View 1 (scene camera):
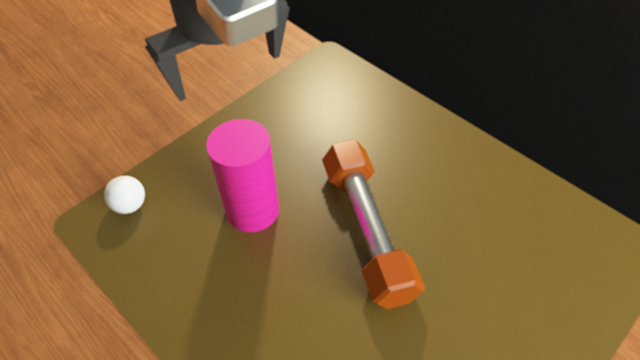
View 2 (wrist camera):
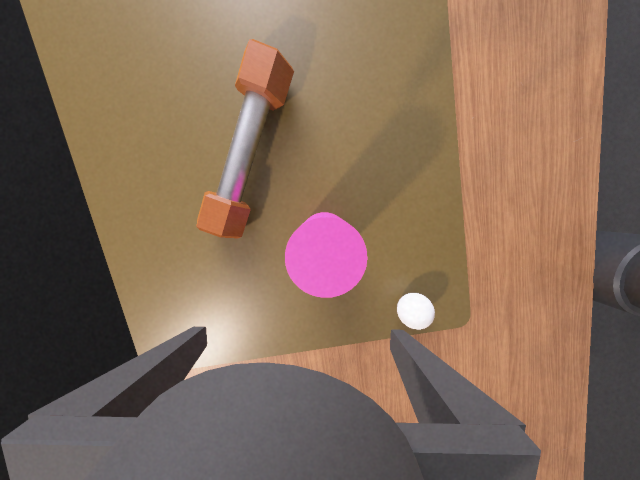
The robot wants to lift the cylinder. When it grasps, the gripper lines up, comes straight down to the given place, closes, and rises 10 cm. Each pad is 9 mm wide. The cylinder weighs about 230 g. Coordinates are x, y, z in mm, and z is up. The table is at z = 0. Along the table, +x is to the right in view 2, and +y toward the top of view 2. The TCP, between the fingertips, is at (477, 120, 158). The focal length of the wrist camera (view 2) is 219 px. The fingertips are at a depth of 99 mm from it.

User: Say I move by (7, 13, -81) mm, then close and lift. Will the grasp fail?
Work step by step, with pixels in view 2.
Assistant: Open fingertips: (266, 262) and (368, 263)
Their height above the table: 77 mm
Way in: clear.
The fingers overlap it by 28 mm from their tips.
Width at the pads: 55 mm
Once gripped, the pads press on it about 10° from head-on.
Weight: about 230 g
Center of mass: (325, 244), 10 mm horizontally from the middle of where it's gripped
The pads can hold that.
Answer: No.
